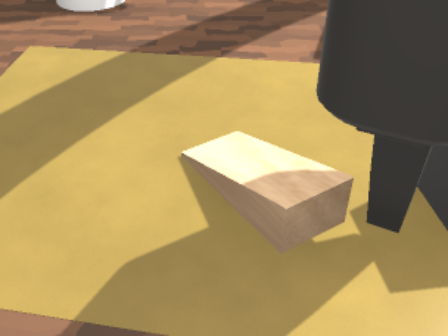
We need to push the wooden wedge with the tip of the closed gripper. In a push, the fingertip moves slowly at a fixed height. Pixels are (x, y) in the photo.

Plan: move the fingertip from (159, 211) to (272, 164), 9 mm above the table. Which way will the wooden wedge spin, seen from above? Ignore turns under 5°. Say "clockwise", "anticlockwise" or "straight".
clockwise
